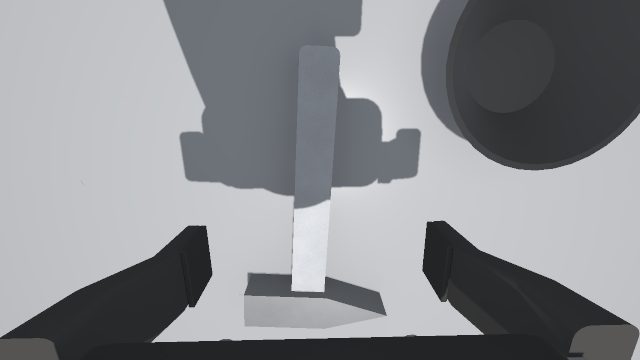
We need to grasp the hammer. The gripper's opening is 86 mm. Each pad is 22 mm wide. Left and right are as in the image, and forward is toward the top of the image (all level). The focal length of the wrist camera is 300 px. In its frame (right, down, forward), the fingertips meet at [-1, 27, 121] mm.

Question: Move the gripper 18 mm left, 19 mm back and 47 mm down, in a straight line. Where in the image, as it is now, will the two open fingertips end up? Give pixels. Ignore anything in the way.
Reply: [208, 238] and [359, 235]

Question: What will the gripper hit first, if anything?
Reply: Nothing

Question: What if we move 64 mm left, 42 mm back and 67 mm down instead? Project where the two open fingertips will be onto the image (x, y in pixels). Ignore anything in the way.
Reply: [152, 255] and [285, 253]

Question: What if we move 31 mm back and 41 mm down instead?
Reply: [240, 262] and [393, 259]

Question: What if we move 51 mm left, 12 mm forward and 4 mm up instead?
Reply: [65, 227] and [295, 223]

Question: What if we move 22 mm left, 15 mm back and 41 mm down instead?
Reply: [197, 236] and [355, 233]

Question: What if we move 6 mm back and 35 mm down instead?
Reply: [234, 226] and [399, 223]

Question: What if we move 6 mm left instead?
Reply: [195, 250] and [409, 246]
